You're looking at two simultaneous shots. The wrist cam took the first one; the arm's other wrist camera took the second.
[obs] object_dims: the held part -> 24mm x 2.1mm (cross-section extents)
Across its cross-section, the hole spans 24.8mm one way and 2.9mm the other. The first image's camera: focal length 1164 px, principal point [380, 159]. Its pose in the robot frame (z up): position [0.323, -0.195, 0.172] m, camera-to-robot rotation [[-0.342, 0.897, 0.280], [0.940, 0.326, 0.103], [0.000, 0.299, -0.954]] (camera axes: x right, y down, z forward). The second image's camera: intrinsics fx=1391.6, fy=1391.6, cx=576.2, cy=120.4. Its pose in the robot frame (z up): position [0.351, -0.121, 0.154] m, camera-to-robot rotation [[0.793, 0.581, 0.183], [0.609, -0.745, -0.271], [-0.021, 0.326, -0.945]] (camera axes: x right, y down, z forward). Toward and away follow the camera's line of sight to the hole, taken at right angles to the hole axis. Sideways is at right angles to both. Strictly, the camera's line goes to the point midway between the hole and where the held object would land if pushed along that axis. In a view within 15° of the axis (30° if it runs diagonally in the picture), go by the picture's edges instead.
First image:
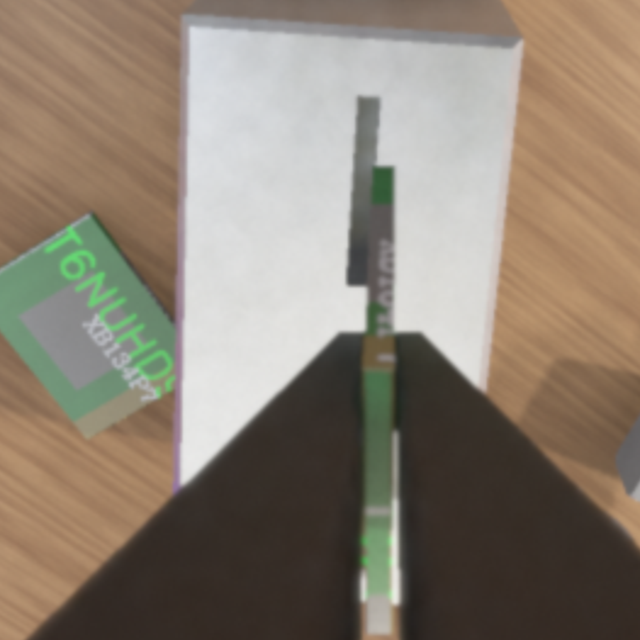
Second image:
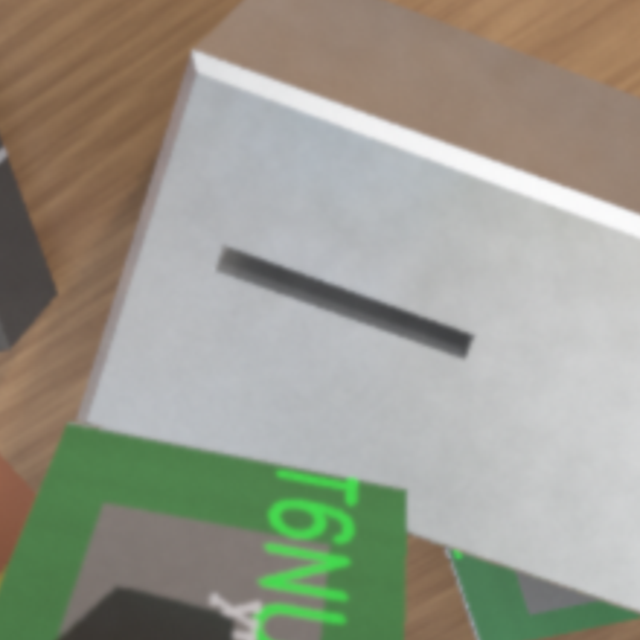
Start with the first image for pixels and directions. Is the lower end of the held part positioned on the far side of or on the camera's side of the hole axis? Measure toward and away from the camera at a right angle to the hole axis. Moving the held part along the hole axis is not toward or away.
camera's side

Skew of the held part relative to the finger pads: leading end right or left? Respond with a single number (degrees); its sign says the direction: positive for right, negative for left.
0.9

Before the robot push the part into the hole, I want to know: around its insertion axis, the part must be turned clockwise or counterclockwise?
Clockwise

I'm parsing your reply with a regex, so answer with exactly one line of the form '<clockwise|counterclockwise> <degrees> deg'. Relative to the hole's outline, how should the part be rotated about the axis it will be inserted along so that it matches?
clockwise 3.9 deg

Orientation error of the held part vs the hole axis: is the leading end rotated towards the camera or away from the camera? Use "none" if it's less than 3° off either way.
towards
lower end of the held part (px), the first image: [384, 278]
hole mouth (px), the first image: [362, 194]
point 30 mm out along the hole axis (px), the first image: [358, 294]
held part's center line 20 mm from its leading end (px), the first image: [381, 406]
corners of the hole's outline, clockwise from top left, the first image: [357, 95], [381, 96], [367, 287], [344, 286]
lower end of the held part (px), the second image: [239, 465]
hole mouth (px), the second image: [345, 303]
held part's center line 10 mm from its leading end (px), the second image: [219, 559]
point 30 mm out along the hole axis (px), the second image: [272, 488]
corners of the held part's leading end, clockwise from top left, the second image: [68, 419], [408, 486], [400, 509], [62, 444]
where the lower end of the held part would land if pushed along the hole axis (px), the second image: [325, 271]
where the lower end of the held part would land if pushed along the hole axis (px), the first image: [383, 174]
